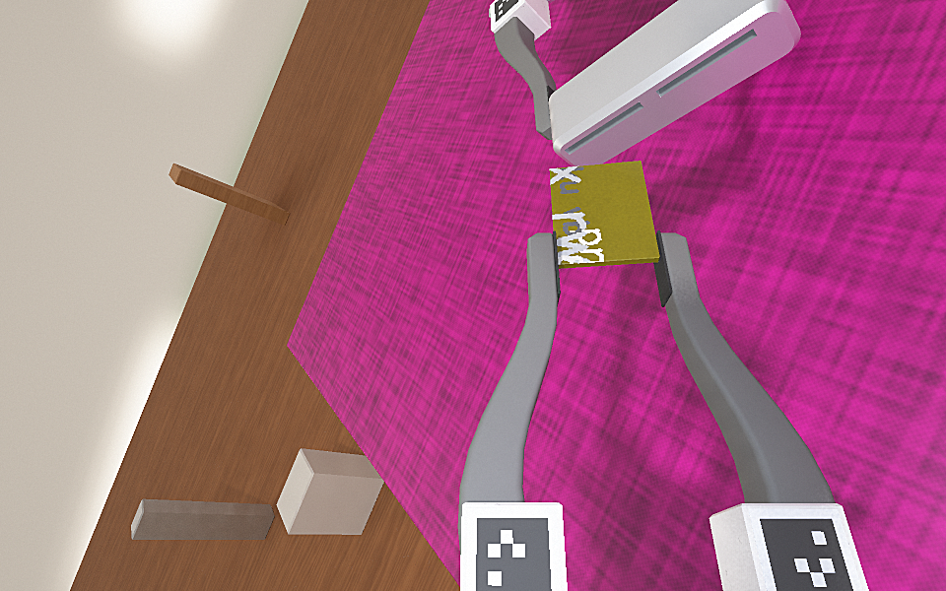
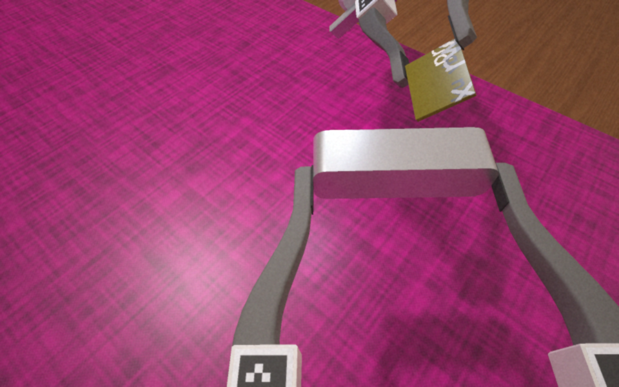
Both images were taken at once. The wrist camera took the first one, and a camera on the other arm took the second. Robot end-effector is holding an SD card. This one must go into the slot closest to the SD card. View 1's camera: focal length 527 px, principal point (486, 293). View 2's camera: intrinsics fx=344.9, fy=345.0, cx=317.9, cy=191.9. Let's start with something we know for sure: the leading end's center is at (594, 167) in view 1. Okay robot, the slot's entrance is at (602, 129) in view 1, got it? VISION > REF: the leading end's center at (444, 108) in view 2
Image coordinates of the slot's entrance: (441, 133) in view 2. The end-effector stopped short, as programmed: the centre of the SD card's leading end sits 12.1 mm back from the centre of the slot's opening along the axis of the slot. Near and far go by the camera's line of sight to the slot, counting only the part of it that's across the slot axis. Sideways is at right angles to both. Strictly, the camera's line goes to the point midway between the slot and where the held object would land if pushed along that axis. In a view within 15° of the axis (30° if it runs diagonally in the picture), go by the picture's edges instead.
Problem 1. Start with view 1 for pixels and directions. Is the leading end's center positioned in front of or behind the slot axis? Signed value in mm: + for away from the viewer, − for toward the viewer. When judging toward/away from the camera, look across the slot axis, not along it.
0.6
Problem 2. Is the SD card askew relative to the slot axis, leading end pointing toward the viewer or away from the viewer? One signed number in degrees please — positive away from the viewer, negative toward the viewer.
4
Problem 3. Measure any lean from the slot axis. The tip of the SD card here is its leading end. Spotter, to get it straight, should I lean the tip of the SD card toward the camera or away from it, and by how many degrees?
Toward the camera, 4°
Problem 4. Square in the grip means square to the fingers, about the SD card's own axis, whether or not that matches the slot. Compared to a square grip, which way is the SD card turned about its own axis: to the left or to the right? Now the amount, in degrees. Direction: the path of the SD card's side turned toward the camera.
Left, 8 deg
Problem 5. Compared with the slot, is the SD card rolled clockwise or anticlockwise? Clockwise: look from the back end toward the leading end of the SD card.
Clockwise
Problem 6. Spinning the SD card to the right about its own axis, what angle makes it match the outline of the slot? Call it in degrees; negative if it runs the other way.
-36
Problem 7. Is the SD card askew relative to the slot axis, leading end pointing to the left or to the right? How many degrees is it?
Right, 1 deg
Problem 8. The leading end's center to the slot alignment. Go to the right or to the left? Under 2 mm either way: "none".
Right
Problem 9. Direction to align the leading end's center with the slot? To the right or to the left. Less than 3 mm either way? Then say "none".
Right
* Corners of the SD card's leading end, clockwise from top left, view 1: (549, 168), (640, 160), (640, 165), (549, 173)
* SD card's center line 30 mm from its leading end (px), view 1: (605, 256)
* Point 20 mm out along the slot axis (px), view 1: (611, 185)
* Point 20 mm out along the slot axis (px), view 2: (432, 97)
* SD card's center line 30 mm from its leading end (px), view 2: (431, 56)
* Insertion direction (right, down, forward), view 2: [0.00, 0.84, -0.54]
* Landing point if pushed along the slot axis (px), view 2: (451, 131)
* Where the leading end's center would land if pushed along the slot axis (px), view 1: (589, 134)
